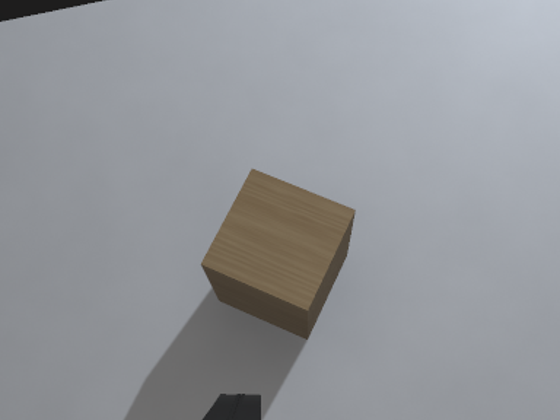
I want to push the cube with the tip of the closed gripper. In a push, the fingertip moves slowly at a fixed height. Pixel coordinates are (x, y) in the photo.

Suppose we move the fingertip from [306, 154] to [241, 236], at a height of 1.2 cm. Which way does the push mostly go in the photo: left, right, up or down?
down

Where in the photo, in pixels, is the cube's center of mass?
[281, 259]

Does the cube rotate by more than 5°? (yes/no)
yes
